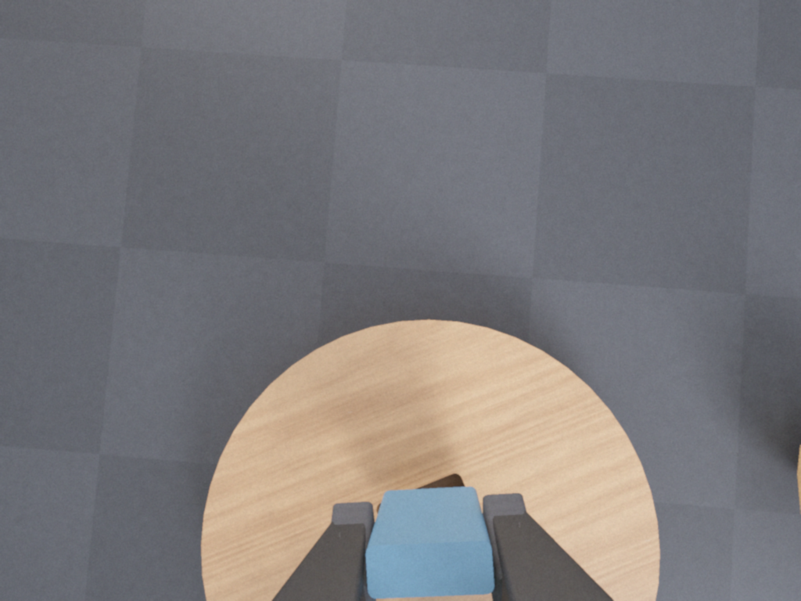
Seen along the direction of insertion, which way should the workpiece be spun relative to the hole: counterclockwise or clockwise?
It should be spun counterclockwise.
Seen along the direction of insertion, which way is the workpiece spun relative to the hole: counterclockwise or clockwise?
It's spun clockwise.
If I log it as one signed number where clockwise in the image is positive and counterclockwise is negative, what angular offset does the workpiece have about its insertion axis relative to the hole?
19°
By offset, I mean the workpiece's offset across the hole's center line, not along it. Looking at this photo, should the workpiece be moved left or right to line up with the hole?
It should be moved left.
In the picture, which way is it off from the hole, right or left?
right
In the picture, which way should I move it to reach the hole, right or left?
left
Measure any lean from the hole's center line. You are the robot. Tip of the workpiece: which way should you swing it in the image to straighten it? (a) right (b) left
b
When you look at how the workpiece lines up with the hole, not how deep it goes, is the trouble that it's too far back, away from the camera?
No
